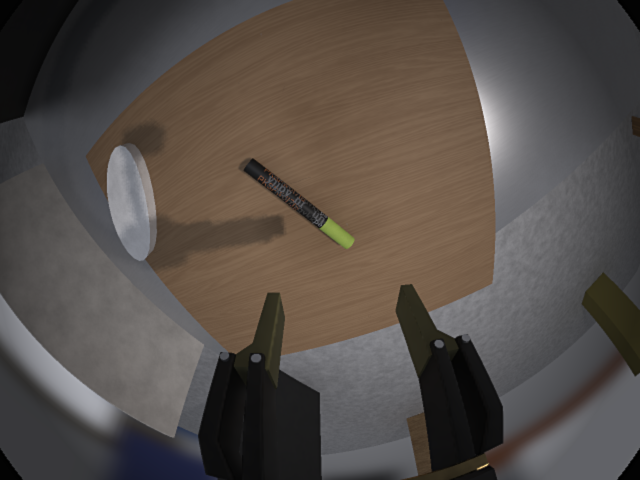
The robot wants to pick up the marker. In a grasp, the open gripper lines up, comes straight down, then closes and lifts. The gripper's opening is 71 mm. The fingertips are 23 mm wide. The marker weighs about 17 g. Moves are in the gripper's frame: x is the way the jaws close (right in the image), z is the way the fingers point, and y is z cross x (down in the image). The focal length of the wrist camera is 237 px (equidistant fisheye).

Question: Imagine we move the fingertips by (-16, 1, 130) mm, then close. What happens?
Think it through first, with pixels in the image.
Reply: Open fingertips: (281, 220) and (347, 216)
Their height above the table: 8 mm
Way in: clear.
The fingers overlap it by 8 mm from their tips.
Width at the pads: 43 mm
Once gripped, the pads press on it head-on.
Weight: about 17 g
Center of mass: (301, 205), 23 mm horizontally from the middle of where it's gripped
The pads can hold that.
Answer: It's held firmly, and lifts cleanly.

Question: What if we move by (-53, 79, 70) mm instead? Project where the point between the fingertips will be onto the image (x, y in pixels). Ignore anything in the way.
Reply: (284, 312)

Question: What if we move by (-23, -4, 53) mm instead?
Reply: (305, 253)

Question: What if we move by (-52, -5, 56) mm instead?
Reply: (269, 251)
